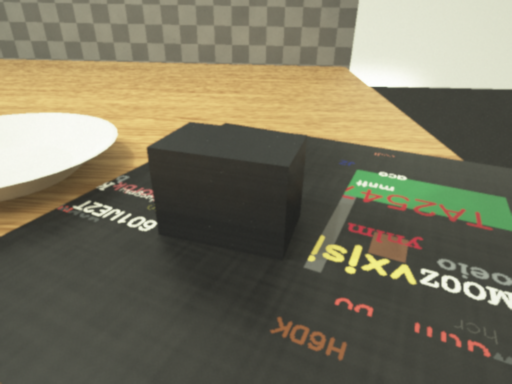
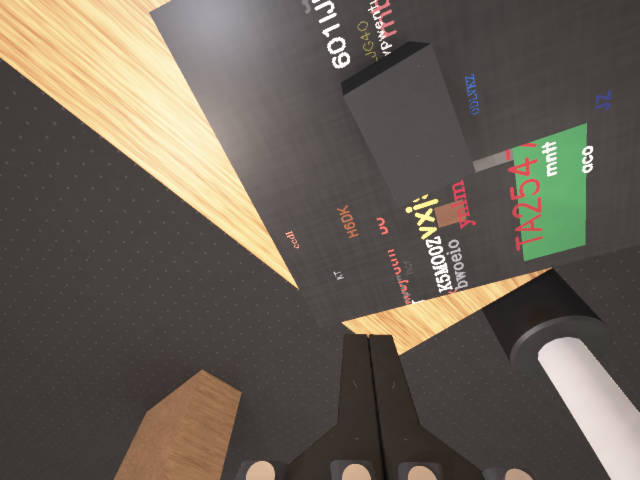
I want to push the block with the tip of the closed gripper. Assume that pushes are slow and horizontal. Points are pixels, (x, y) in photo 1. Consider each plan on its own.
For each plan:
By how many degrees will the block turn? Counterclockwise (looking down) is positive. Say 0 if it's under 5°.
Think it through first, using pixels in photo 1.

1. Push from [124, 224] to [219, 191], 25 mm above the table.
Center of mass: [232, 185]
Looking along the push, its line passes 1 mm left of the center of mass.
The fingertip meets that side 34° from head-on, so it slides along it, and the force ends up left of the center of mass.
That turns it clockwise.
Answer: -31

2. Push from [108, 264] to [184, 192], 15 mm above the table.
Center of mass: [232, 185]
Looking along the push, its line passes 33 mm left of the center of mass.
Pushing on the left turns it clockwise.
Answer: -54
